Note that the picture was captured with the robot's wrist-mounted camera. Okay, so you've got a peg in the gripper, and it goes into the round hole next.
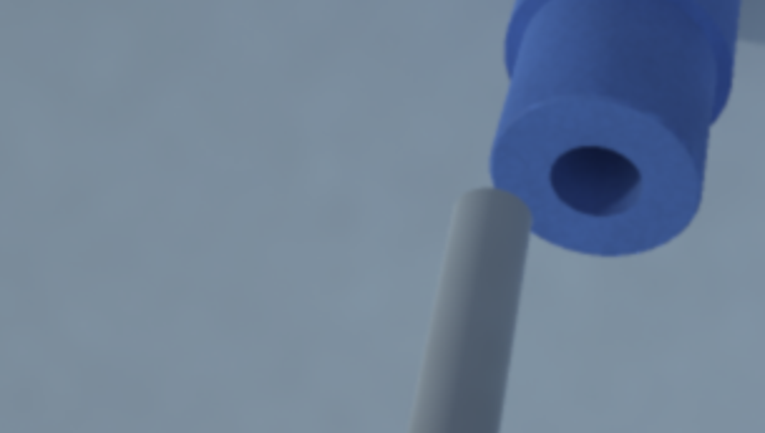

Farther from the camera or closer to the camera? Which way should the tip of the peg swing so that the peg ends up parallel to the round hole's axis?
farther
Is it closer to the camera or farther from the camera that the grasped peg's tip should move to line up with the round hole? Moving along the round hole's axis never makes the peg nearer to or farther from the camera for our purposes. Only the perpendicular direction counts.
farther
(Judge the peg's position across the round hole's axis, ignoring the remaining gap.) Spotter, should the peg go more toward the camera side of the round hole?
No
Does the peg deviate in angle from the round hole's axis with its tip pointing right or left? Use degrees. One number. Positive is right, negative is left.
-3
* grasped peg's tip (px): (492,215)
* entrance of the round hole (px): (596,181)
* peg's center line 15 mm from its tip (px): (472,328)
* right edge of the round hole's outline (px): (641,193)
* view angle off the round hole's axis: 42°
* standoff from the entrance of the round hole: 13.1 mm
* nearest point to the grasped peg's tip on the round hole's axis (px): (580,264)
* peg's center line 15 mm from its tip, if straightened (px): (463,323)
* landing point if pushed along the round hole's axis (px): (514,133)
